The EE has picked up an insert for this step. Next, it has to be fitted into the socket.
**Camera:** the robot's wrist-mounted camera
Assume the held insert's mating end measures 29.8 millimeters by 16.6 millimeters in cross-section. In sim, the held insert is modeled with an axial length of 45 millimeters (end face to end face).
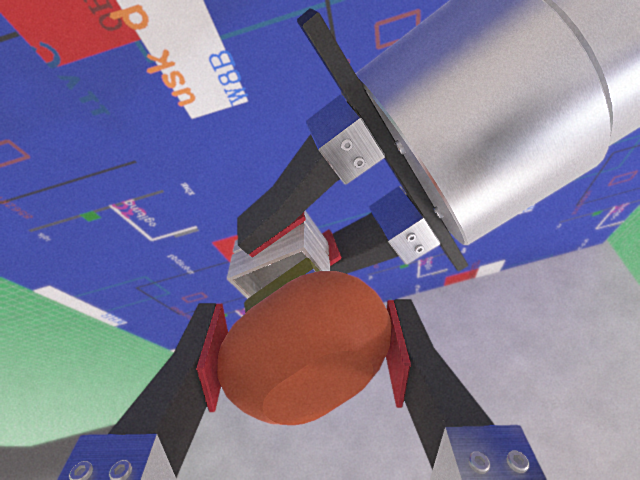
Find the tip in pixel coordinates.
(287,290)
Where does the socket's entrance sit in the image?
(279,280)
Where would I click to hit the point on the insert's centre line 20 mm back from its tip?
(299,328)
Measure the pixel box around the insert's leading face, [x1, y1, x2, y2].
[245, 257, 327, 320]
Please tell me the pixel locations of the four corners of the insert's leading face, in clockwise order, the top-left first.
(245,300), (306,257), (327,281), (270,320)
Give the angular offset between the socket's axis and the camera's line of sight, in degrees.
47.8
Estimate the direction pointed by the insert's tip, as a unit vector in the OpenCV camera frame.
[-0.27, -0.54, 0.80]
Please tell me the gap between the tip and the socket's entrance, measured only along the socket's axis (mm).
4
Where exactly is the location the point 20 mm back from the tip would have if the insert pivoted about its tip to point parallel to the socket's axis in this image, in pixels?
(285,334)
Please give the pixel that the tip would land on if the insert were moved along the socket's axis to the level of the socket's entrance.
(288,281)
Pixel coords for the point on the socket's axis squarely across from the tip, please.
(278,288)
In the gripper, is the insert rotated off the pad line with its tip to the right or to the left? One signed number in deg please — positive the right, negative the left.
-14.7
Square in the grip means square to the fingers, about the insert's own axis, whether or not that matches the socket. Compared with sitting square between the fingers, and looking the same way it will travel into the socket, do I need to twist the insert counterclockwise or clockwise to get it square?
clockwise
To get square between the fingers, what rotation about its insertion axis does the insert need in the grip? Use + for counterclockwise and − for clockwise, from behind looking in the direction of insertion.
-31.7°
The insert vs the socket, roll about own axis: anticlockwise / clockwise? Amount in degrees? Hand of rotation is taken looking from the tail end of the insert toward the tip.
2.9° anticlockwise
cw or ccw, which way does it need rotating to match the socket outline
cw
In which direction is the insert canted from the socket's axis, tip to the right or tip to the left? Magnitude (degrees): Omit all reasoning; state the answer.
13.8° left
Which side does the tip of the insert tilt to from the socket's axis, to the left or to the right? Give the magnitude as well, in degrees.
13.8° left
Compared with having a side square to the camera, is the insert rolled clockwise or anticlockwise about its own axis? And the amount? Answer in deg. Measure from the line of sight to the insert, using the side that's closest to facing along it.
21.8° anticlockwise
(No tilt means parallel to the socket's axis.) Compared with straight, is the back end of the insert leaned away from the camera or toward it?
Toward the camera
